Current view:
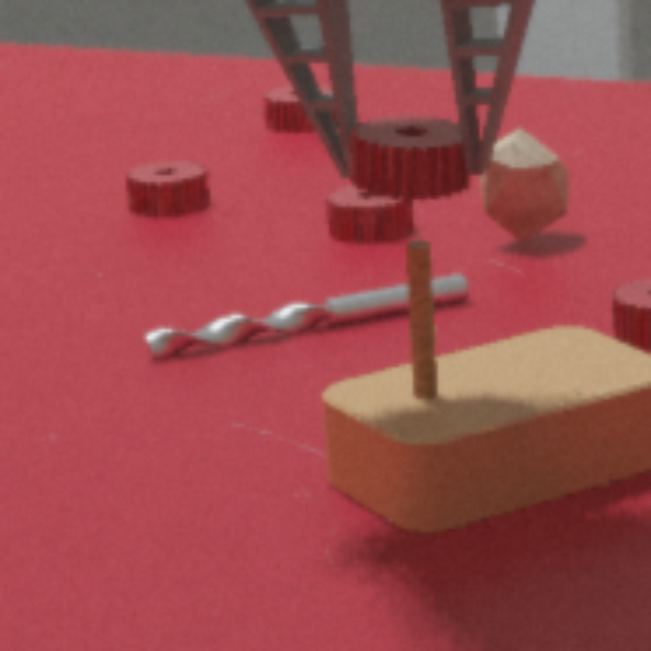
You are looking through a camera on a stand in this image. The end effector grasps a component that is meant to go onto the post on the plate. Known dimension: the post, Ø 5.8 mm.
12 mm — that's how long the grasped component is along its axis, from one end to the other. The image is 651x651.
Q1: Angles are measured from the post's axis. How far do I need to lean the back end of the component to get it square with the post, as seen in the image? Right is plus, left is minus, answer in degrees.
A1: -4°
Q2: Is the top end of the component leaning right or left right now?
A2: Right
